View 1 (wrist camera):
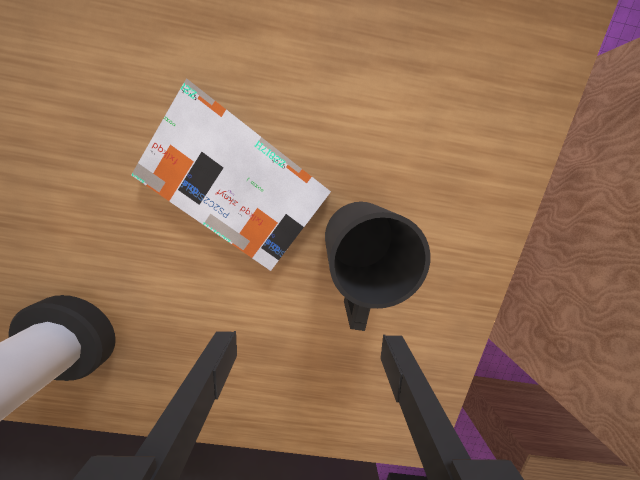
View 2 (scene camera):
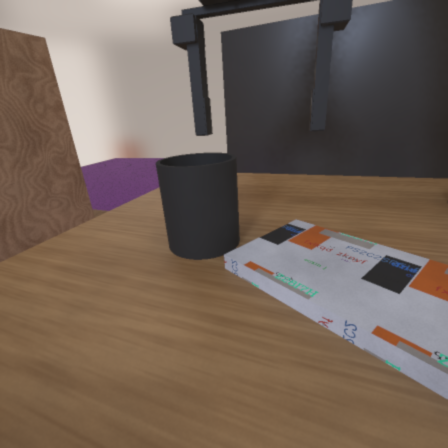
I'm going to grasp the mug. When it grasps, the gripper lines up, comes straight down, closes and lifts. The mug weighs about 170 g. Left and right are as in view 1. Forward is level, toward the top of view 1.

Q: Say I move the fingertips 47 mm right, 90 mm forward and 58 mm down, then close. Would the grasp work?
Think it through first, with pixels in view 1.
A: Open fingertips: (308, 199) and (426, 204)
Their height above the table: 36 mm
Way in: clear.
The fingers overlap it by 44 mm from their tips.
They only catch its edge, so the first finger pushes it aside.
Answer: No

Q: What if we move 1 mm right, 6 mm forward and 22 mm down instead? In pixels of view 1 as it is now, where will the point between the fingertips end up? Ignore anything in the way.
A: (312, 318)

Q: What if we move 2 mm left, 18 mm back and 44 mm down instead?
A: (308, 329)

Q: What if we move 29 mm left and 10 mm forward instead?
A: (265, 331)

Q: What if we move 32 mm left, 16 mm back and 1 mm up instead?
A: (263, 367)

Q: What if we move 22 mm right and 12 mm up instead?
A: (344, 356)

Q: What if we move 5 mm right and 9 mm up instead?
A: (317, 353)

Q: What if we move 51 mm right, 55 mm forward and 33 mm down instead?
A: (378, 251)
